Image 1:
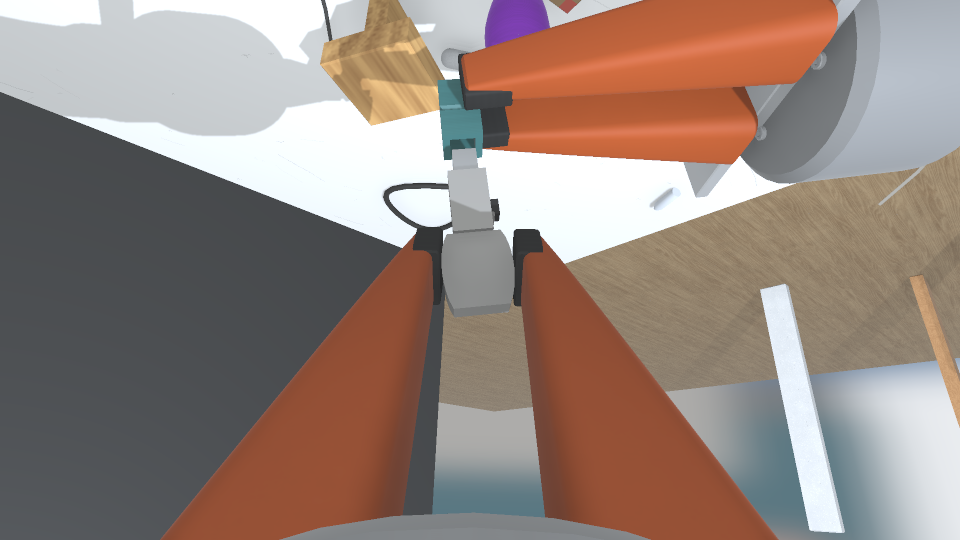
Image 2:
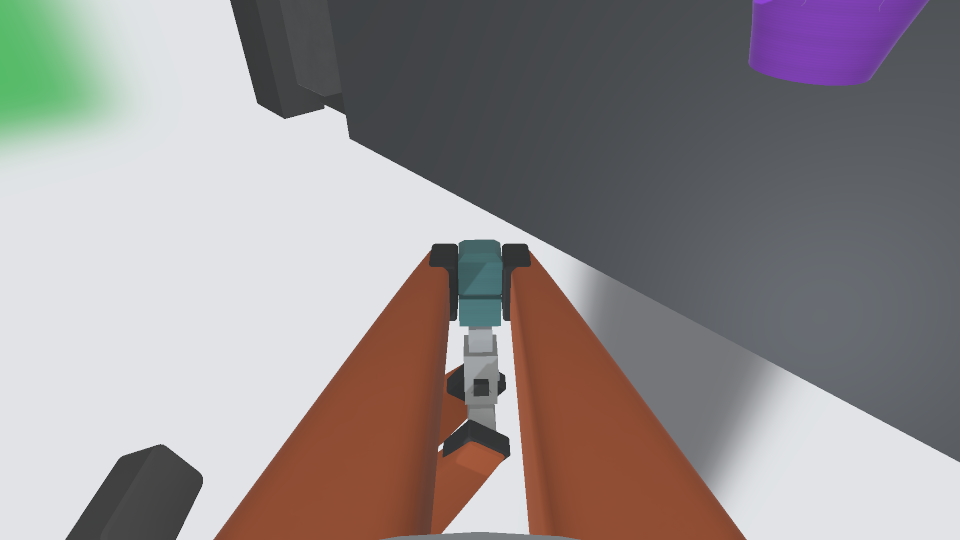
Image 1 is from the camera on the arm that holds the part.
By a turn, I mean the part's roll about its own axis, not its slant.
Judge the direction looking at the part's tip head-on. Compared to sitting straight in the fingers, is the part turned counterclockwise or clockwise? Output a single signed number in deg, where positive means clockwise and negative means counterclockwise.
-0.7
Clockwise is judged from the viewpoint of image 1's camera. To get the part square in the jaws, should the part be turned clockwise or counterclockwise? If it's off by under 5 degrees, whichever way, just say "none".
none
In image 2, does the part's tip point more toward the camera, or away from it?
Toward
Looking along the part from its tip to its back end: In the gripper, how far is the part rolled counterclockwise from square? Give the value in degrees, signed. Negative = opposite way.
0.7
